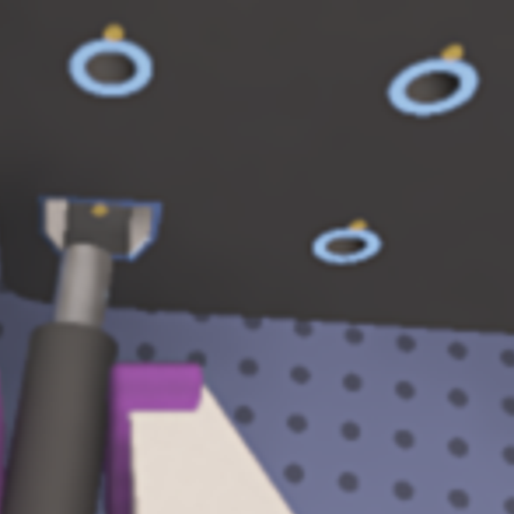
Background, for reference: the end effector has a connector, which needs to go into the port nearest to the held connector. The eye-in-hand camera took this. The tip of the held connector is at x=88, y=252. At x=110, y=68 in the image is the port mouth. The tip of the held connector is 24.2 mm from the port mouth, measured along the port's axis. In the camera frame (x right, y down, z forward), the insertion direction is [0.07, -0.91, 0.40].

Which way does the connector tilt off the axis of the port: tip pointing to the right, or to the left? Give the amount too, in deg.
Right, 4°

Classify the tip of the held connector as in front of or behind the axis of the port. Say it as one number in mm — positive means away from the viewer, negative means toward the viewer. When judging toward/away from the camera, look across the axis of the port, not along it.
1

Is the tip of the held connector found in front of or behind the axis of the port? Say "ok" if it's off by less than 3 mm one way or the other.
ok

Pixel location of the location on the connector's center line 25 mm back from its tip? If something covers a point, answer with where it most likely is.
x=54, y=471

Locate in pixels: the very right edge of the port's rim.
x=137, y=69

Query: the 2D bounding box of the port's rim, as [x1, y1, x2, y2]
[84, 49, 137, 86]

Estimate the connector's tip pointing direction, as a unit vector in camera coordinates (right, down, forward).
[0.15, -0.89, 0.43]

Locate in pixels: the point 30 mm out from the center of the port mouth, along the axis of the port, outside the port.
x=96, y=296

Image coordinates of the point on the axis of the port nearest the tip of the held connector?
x=99, y=248

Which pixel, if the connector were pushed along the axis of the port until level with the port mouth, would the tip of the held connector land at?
x=100, y=73

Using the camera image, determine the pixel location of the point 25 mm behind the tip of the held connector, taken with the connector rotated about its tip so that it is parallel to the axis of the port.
x=72, y=476

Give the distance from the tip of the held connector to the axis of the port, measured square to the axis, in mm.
2 mm
